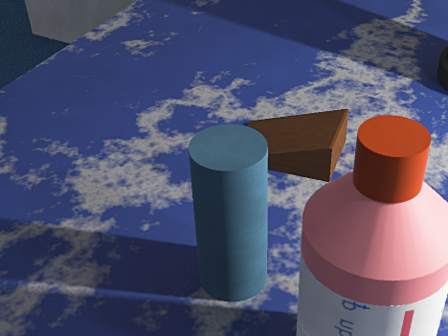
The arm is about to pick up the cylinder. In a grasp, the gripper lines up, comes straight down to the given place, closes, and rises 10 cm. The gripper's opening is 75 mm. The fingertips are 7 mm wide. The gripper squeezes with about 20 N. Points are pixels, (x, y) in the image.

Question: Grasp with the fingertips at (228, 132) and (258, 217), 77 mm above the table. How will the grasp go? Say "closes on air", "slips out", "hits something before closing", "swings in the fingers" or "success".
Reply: success
